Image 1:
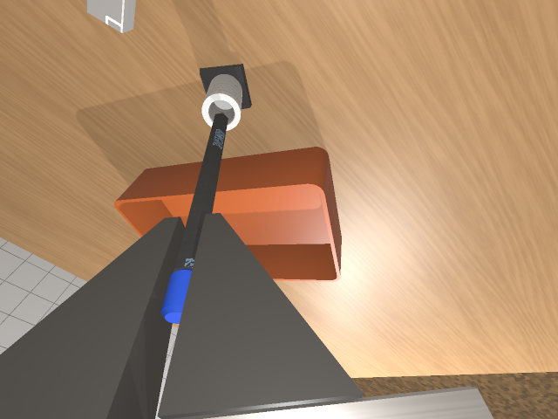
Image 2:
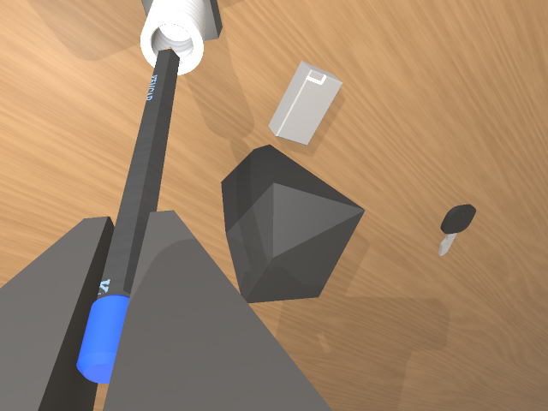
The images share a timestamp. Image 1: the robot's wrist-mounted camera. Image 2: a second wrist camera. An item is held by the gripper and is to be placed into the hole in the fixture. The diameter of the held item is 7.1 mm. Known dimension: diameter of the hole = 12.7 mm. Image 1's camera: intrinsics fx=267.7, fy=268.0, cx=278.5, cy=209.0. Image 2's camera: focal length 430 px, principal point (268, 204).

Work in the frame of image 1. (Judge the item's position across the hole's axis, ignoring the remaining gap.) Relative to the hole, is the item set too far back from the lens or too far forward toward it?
Too far forward toward the lens, 1 mm.

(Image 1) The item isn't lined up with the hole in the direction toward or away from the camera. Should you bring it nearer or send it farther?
Farther
